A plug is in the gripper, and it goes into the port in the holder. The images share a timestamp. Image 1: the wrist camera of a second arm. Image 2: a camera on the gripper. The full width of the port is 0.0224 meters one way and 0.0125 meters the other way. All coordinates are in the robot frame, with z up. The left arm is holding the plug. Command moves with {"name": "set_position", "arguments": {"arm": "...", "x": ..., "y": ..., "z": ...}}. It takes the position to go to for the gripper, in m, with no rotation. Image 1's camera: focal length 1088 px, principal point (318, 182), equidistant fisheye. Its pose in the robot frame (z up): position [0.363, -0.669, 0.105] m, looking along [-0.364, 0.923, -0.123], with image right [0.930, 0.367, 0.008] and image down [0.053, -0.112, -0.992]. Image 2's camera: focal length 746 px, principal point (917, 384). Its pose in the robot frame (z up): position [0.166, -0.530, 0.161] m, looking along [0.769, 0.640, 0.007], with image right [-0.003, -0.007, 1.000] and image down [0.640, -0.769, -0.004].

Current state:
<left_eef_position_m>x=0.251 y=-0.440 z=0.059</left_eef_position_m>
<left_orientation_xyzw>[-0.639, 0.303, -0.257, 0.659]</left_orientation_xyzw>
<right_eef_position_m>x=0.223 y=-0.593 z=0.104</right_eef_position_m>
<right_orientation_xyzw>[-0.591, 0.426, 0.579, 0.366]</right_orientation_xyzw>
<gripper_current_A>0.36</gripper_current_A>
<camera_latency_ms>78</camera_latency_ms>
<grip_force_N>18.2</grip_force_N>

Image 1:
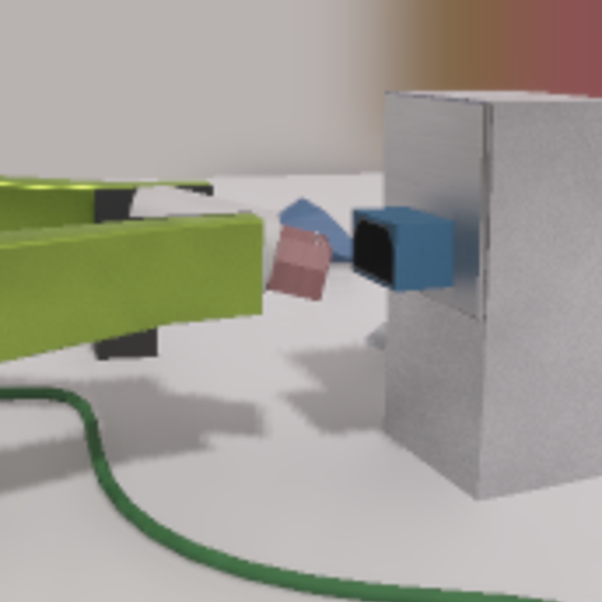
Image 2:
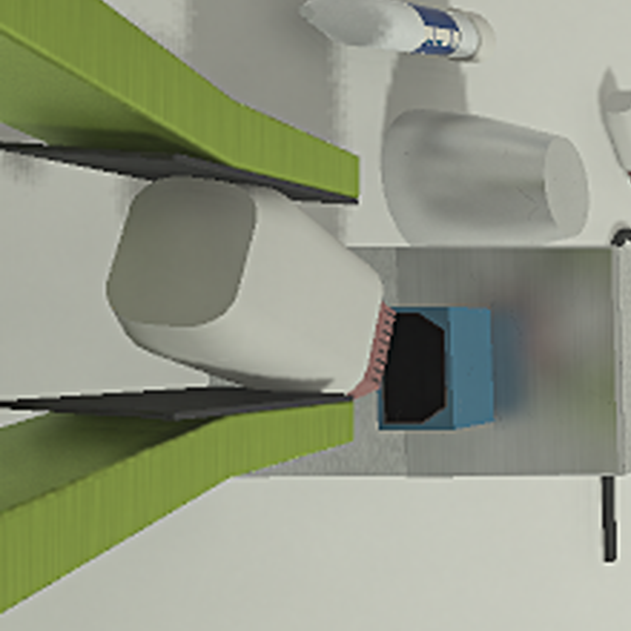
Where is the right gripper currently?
x=0.223 y=-0.593 z=0.104
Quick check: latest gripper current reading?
0.36 A
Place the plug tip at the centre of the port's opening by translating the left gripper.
{"name": "set_position", "arguments": {"arm": "left", "x": 0.262, "y": -0.436, "z": 0.063}}
